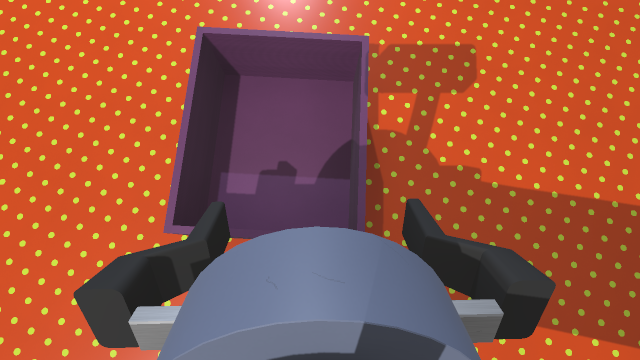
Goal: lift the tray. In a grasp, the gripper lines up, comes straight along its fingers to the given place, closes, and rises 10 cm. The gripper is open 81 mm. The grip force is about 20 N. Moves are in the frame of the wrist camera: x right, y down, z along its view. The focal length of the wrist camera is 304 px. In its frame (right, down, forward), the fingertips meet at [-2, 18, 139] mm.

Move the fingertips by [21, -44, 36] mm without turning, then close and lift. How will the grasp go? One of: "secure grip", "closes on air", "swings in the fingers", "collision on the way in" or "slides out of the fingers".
secure grip

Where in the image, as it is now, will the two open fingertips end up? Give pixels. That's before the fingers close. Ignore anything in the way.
[283, 136] and [423, 134]

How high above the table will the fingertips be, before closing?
38 mm

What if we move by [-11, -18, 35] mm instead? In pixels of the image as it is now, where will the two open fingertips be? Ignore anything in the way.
[226, 181] and [367, 179]

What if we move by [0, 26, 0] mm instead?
[227, 277] and [404, 273]

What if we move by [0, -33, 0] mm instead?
[227, 147] and [404, 145]

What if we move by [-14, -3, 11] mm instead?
[205, 211] and [370, 209]

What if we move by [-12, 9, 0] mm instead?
[201, 240] and [378, 237]

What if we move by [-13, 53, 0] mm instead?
[199, 335] and [376, 332]

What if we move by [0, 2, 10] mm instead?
[233, 222] and [398, 219]

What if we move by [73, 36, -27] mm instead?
[402, 327] and [618, 322]
